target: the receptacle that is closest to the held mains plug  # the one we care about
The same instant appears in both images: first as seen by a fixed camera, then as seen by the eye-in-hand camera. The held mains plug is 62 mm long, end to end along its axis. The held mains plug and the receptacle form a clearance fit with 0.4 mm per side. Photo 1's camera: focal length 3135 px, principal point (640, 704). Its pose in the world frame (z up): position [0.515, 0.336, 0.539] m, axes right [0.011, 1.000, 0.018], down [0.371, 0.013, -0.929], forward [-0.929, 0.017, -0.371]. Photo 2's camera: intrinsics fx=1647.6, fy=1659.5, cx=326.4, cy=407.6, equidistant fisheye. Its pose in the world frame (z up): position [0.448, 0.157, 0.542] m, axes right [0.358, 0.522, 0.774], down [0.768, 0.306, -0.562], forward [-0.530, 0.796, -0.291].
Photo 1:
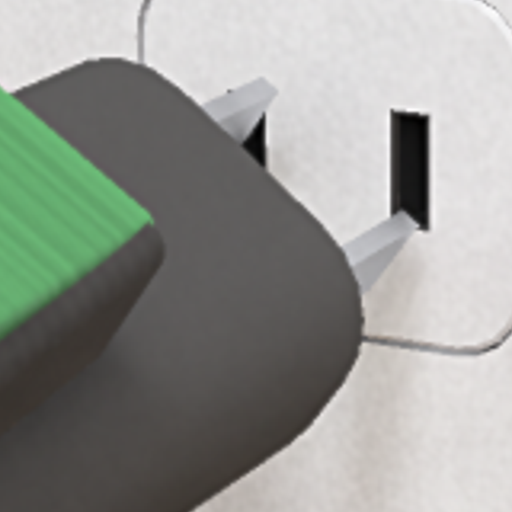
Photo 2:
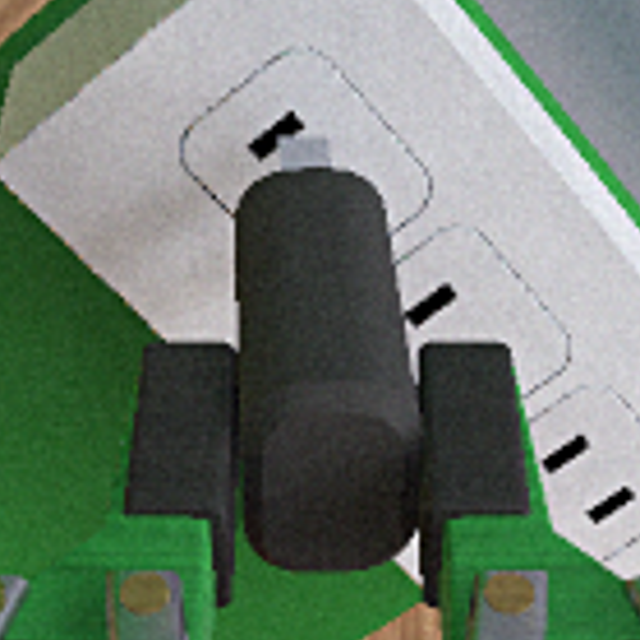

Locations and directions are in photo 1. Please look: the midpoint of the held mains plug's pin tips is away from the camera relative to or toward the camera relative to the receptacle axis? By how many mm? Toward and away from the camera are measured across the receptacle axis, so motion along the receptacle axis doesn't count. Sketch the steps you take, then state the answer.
Photo 1: tip at (319, 182), receptacle at (327, 160)
Photo 2: tip at (303, 183), receptacle at (306, 170)
Let g be the gap along the axis, d the offset away from photo 1's camera, and s the offset downward in photo 1
s ≈ 1.2 mm
In photo 1 it looks 1.0 mm out along the axis: 0.56 g + 0.83 d = 1.0
In photo 2 it looks 1.7 mm out along the axis: 0.42 g - 0.55 d + 0.72 s = 1.7
Solving: g = 1.9 mm, d = -0.1 mm
=> Toward, 0.1 mm
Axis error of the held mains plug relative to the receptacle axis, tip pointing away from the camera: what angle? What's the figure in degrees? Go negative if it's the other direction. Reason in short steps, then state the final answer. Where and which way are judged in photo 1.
If it were straight, the held mains plug would be seen about 34° from end-on
It's seen about 33° from end-on
Its back end leans 34 - 33 = 1° toward the camera, so its tip points away from the camera
=> 1
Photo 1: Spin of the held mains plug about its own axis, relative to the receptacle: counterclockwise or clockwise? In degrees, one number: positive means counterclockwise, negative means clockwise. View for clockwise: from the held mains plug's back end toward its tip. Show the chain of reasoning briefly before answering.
Across its tip, its midline runs from (241, 108) to (396, 256)
Matched to the receptacle, that would run from (225, 172) to (415, 193)
So it's rolled about 39° clockwise
=> -39
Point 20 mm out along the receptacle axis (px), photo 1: (153, 218)
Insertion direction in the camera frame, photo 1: [0.45, -0.32, 0.83]
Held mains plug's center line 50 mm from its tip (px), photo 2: (325, 423)
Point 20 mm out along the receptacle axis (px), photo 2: (317, 239)
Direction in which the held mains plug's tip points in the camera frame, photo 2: [-0.06, -0.62, 0.78]
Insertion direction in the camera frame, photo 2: [-0.08, -0.54, 0.84]
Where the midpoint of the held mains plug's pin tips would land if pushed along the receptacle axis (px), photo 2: (302, 177)
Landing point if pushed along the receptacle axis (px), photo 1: (334, 177)
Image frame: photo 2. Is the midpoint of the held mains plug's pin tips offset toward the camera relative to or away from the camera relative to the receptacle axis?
Away
